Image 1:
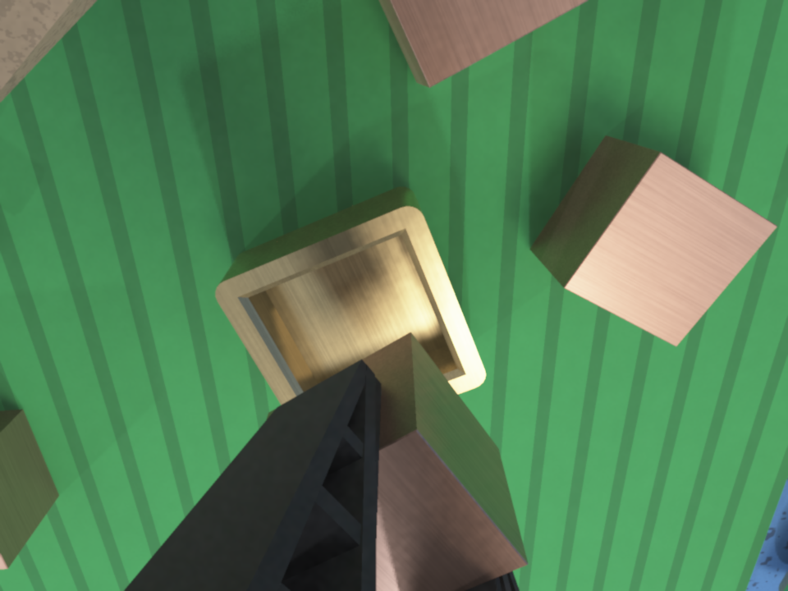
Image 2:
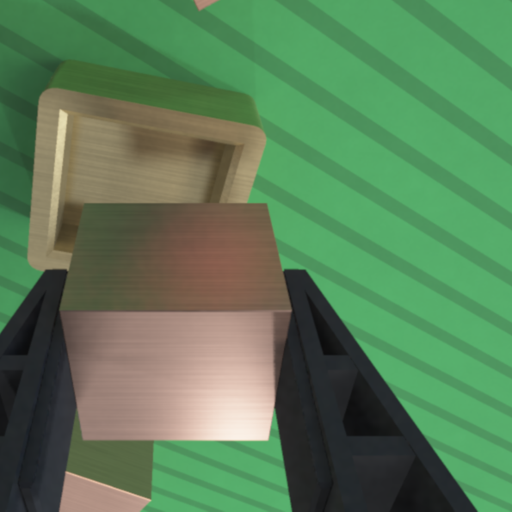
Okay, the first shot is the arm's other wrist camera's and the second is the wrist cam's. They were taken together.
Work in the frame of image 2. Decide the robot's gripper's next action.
Swing the held piece's tail end 4° toward the viewer, pivoting on its leading end. Twist it 11° clockwise, as seen from its tail end. Shift the held piece 7.3 mm to the left. Then push it straight in.
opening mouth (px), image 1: (357, 337)
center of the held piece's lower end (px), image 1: (385, 430)
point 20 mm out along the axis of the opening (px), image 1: (356, 397)
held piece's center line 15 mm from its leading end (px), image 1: (384, 504)
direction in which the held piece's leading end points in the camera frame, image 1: [0.00, -0.45, 0.89]
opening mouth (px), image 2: (138, 204)
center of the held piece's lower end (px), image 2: (175, 270)
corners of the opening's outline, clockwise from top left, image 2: (66, 116), (236, 148), (198, 277), (52, 253)
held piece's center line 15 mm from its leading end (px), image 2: (175, 343)
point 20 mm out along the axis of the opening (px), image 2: (130, 269)
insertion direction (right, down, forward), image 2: [0.01, -0.53, 0.85]
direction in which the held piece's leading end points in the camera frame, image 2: [0.00, -0.58, 0.81]
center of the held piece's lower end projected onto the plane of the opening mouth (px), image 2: (176, 201)
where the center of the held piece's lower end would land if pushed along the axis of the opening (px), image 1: (381, 362)
